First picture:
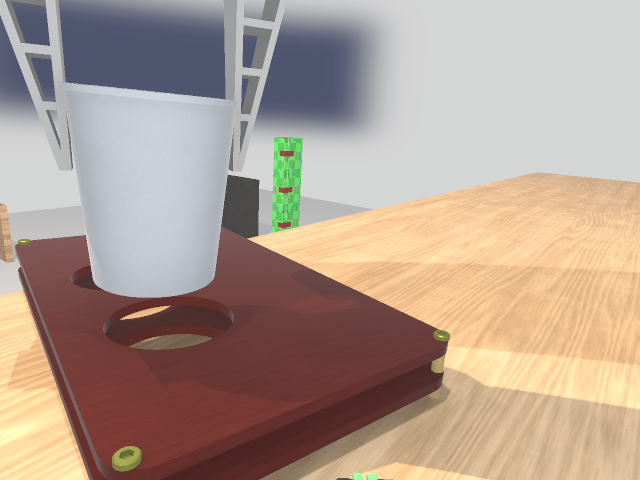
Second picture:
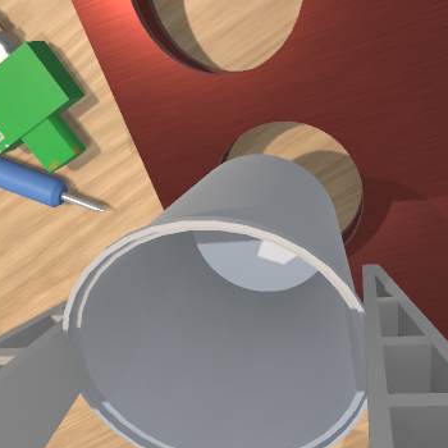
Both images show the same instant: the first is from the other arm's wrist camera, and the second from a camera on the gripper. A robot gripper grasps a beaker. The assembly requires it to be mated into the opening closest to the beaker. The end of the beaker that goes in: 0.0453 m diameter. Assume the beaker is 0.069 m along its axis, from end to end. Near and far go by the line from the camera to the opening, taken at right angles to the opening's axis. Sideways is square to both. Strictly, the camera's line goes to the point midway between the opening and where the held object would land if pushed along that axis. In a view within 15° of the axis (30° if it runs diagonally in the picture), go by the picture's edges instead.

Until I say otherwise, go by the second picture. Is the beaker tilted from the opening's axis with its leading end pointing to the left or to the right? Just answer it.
Left

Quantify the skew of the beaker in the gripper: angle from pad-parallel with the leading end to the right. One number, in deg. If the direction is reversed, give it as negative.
-2

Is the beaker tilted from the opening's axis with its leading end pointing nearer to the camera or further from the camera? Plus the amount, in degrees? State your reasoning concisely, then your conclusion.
If it were straight, the beaker would be seen about 22° from end-on
It's seen about 24° from end-on
Its back end leans 24 - 22 = 2° further from the camera, so its leading end points nearer to the camera
Answer: 2° nearer

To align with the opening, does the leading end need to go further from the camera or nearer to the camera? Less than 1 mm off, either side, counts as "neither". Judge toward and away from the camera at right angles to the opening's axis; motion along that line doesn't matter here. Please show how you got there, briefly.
The second picture: leading end at (263, 228), opening at (287, 200)
The first picture: leading end at (156, 273), opening at (171, 319)
Let g be the gap along the axis, d the offset away from the second picture's camera, and s the offset to the right in the second picture
s ≈ -3.7 mm
In the second picture it looks 10.5 mm out along the axis: 0.31 g + 0.95 d + 0.03 s = 10.5
In the first picture it looks 18.5 mm out along the axis: 0.91 g - 0.39 d - 0.15 s = 18.5
Solving: g = 21.5 mm, d = 4.2 mm
Answer: Nearer

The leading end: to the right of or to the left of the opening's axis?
Left

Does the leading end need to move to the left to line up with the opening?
No
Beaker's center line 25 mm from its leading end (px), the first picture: (156, 213)
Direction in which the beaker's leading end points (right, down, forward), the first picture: [-0.10, 0.95, 0.30]
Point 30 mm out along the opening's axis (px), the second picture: (275, 231)
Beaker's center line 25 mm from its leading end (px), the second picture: (252, 264)
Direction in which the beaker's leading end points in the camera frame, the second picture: [0.04, -0.51, 0.86]
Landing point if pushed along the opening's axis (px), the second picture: (272, 207)
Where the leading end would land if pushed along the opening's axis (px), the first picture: (158, 323)

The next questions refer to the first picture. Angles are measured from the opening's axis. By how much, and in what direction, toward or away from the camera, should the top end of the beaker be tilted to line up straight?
3° away from the camera

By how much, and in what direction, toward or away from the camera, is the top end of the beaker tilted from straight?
3° toward the camera
